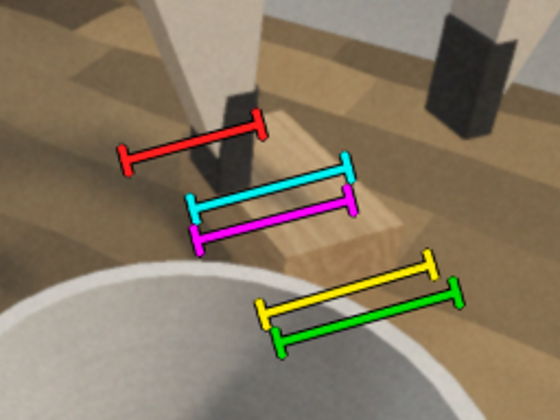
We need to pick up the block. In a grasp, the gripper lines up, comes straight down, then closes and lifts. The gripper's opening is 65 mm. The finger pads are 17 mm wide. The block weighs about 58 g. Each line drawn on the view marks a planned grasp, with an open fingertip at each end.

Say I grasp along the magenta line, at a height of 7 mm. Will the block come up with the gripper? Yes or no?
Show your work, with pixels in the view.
Open fingertips: (196, 240) and (350, 200)
Way in: clear.
The fingers overlap it by 19 mm from their tips.
Width at the pads: 44 mm
Once gripped, the pads press on it head-on.
Weight: about 58 g
Center of mass: (280, 204), 1 mm horizontally from the middle of where it's gripped
The pads can hold that.
Answer: Yes
